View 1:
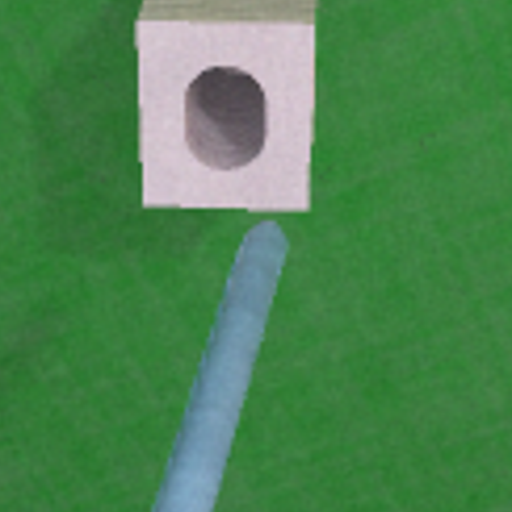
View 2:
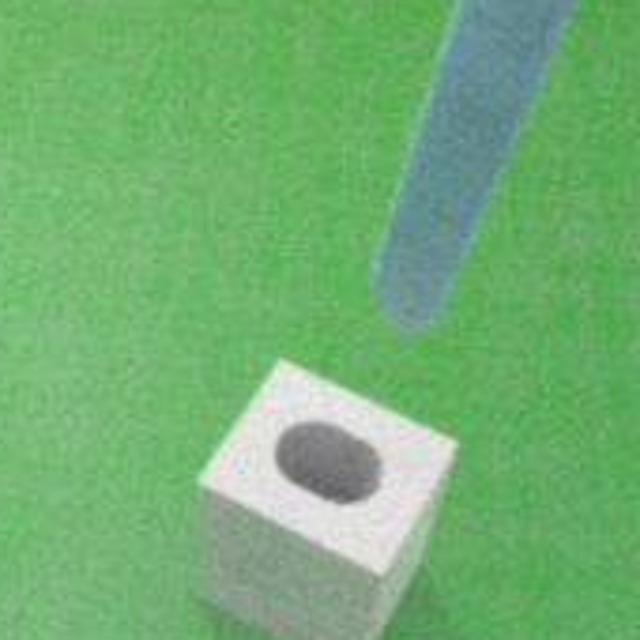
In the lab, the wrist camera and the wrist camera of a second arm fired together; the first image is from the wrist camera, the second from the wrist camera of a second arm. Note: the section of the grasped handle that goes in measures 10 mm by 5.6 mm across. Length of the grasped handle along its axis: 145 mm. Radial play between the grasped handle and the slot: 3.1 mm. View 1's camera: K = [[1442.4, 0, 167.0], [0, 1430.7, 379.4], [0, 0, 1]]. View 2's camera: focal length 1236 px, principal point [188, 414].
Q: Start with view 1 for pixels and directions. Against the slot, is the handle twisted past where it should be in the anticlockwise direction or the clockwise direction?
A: clockwise
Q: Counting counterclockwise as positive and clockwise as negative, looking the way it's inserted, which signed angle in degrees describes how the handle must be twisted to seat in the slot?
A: 19°
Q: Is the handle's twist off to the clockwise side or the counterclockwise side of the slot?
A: clockwise
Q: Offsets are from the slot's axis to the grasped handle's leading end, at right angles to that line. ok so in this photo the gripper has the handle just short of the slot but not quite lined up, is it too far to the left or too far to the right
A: too far to the right
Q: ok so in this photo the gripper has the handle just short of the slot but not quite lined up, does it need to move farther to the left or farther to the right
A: farther to the left
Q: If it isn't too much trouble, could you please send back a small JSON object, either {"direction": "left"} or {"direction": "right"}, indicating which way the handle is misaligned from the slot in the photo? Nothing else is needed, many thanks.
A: {"direction": "right"}
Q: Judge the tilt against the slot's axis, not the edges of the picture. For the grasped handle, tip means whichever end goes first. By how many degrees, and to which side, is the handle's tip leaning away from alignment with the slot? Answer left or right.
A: 6 degrees, right
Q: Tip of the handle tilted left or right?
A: Right
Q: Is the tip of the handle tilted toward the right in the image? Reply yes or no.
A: yes
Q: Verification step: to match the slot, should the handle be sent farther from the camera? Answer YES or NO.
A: NO
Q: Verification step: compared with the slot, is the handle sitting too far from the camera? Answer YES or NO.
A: YES
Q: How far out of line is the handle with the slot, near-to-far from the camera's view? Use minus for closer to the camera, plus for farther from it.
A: +2.3 mm
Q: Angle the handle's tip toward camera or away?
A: away
